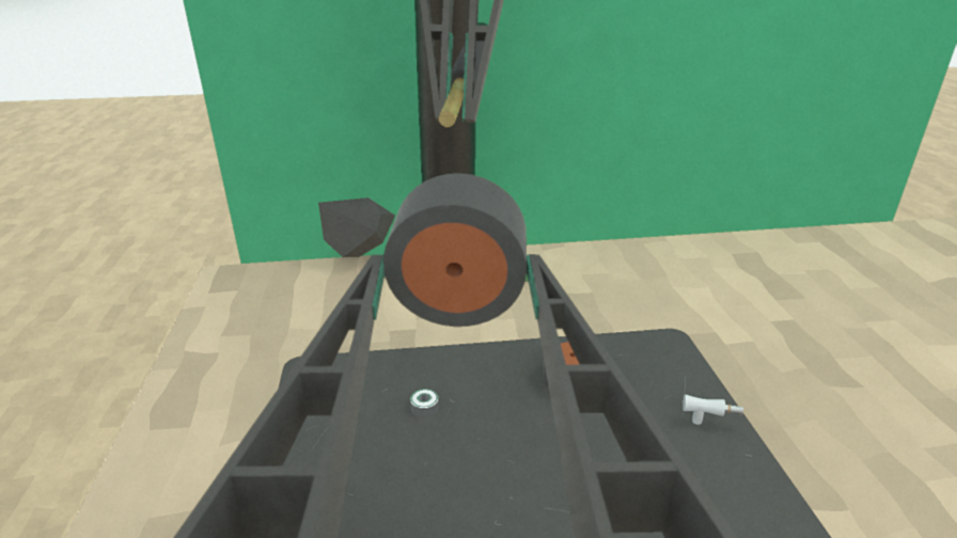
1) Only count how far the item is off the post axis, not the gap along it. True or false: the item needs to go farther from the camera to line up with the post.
False
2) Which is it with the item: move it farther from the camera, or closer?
Move it closer to the camera, 31.9 mm.
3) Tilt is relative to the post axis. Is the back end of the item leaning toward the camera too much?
No
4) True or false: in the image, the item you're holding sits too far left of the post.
False
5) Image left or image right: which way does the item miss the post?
Image right
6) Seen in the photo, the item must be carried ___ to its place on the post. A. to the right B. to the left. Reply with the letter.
B
